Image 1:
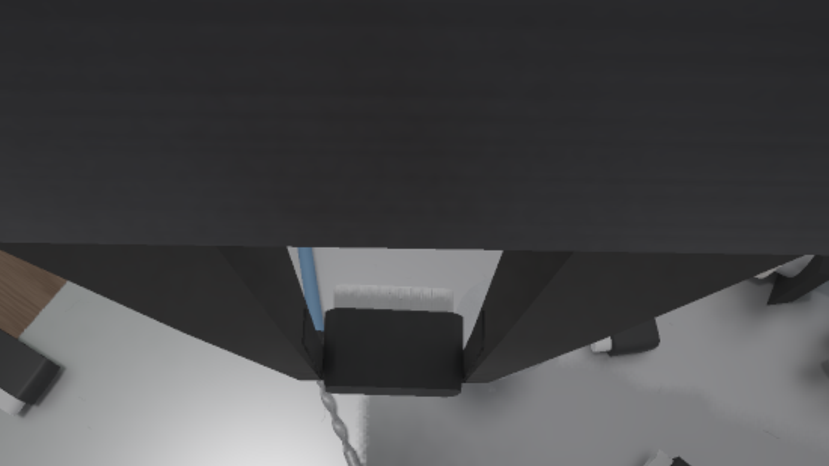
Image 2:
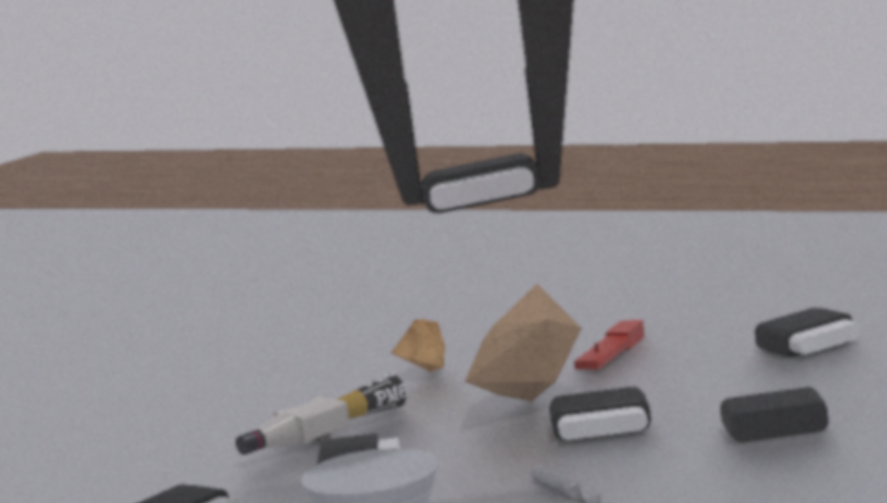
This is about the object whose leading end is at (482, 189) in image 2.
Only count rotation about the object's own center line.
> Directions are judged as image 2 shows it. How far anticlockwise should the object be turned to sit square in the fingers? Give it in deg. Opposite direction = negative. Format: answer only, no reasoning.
-5
